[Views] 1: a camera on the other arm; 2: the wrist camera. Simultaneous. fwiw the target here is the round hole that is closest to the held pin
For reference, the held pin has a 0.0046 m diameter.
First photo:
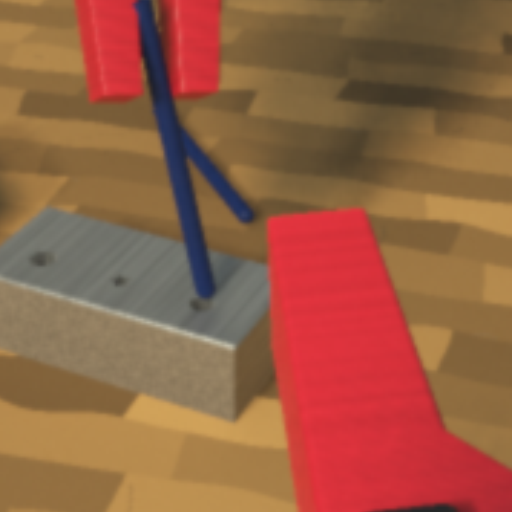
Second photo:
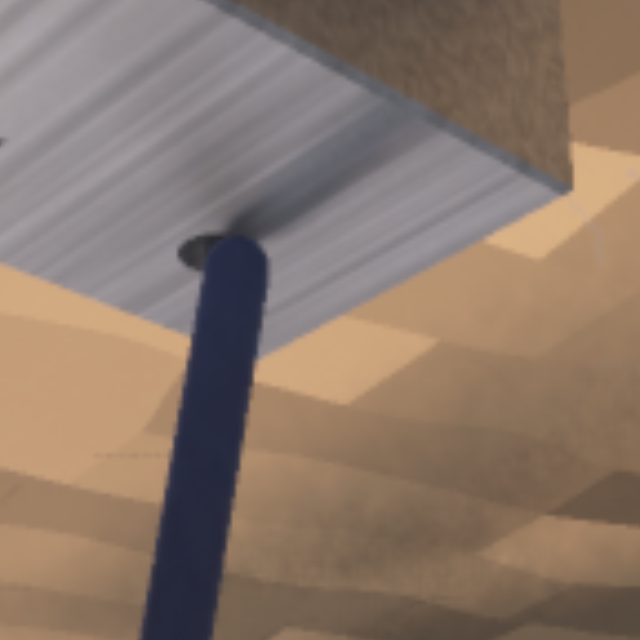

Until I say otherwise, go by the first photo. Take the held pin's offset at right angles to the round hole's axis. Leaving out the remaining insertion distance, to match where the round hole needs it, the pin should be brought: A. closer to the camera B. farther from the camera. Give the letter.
A
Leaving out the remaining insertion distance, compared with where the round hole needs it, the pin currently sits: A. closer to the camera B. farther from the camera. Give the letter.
B
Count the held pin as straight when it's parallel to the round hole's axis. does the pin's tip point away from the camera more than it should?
no
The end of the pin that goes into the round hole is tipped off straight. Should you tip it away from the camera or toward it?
away
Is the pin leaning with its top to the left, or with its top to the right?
Top to the left
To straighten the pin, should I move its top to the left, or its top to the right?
Top to the right
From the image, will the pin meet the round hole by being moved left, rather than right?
Yes
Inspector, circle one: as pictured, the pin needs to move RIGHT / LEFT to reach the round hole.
Left
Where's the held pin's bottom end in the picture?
(207, 297)
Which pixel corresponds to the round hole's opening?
(202, 303)
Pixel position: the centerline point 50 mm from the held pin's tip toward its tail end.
(160, 88)
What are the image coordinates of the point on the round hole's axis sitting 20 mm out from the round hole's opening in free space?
(201, 225)
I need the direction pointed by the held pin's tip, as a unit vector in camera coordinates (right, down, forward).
[0.18, 0.88, 0.45]
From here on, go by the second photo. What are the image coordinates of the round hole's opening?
(216, 253)
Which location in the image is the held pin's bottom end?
(241, 243)
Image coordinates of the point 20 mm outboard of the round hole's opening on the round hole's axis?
(224, 520)
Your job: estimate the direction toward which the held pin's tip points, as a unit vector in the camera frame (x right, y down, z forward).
[0.13, -0.92, 0.36]
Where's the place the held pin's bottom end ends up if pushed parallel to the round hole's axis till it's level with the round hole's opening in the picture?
(241, 239)
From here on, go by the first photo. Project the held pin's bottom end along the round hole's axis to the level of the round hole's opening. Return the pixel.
(207, 298)
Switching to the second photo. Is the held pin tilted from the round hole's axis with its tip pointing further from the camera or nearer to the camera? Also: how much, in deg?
further, 7°
